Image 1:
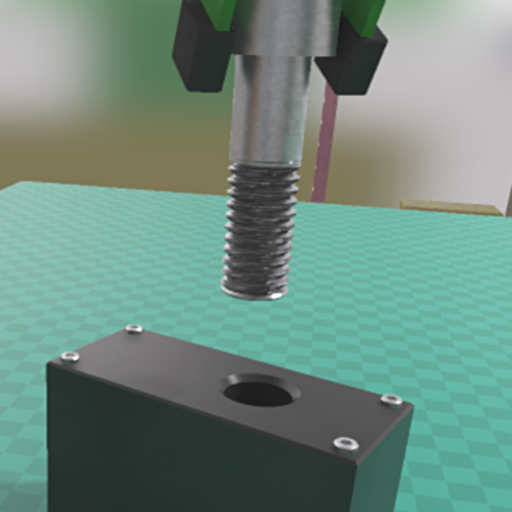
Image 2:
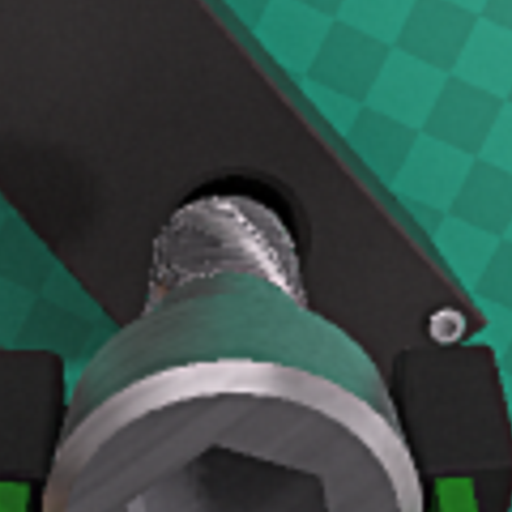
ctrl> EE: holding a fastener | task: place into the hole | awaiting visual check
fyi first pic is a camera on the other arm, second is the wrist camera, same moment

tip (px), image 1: (253, 291)
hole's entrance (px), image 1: (258, 389)
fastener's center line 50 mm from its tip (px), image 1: (269, 110)
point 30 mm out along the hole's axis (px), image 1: (269, 293)
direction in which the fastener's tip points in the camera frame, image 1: [-0.02, 0.91, 0.41]
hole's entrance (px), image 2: (235, 238)
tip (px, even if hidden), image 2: (224, 259)
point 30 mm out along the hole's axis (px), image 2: (242, 294)
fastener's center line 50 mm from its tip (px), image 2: (228, 390)
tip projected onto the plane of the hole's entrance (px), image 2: (219, 209)
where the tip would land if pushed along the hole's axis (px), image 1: (244, 383)

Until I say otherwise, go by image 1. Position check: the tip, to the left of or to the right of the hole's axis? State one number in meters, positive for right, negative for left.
-0.0045

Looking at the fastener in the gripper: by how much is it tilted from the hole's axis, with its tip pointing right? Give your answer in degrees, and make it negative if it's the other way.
1

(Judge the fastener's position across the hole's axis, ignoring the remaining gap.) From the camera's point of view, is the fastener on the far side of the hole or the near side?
The far side
